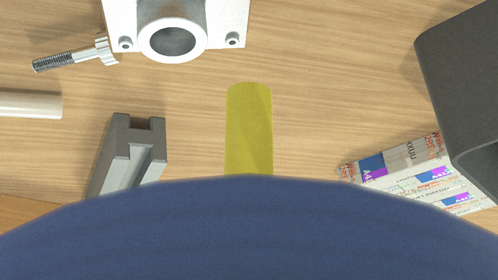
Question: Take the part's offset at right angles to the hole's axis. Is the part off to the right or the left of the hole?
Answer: It's off to the right.

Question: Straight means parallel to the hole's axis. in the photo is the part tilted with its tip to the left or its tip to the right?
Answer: right

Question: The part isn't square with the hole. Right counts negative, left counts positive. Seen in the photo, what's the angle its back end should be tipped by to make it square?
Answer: -6.2°

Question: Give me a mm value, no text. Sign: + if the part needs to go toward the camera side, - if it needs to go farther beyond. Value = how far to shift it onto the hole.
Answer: 1.1

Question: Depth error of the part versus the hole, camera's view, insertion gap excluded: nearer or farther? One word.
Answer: farther

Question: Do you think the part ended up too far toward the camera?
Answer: No
